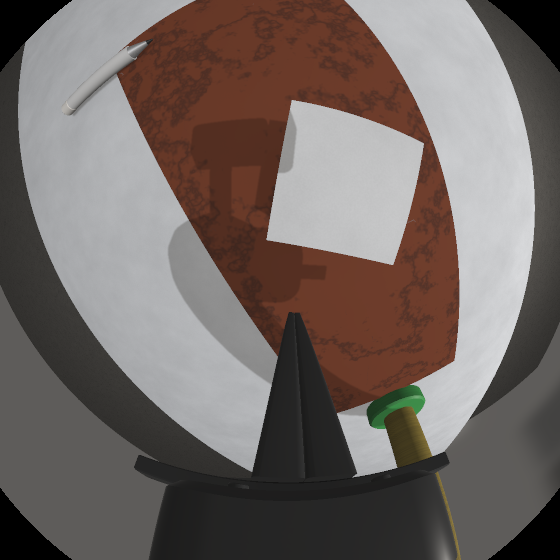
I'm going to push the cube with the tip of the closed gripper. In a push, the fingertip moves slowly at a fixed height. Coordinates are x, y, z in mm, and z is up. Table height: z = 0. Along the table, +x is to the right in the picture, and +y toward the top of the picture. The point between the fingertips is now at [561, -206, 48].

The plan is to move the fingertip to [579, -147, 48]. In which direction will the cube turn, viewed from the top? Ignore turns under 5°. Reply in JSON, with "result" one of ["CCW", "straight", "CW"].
{"result": "straight"}

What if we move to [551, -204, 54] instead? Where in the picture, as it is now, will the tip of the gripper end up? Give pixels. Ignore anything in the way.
[276, 324]
